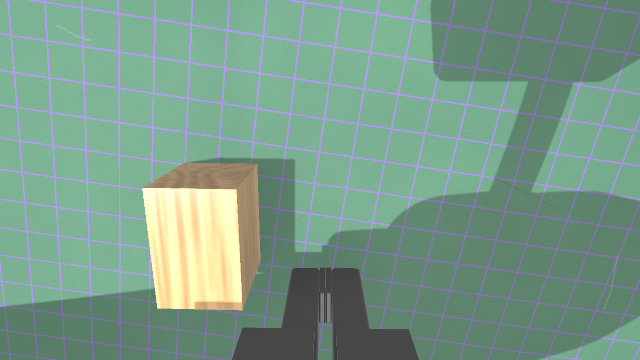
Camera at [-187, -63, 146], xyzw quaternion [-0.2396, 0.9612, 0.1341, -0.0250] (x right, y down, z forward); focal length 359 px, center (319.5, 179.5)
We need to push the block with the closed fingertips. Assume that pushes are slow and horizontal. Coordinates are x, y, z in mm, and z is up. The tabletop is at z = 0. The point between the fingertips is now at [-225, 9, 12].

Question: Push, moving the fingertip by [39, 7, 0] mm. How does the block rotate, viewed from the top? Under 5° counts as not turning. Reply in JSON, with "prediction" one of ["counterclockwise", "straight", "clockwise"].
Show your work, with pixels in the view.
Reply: The push goes from [325, 281] to [233, 254].
In the view, it goes mostly left.
The center of mass is at [211, 230]. Projected to the push's height, it's at [215, 224].
The push's line passes below the center of mass.
Pushing left, below the center of mass, turns it clockwise.
Answer: {"prediction": "clockwise"}
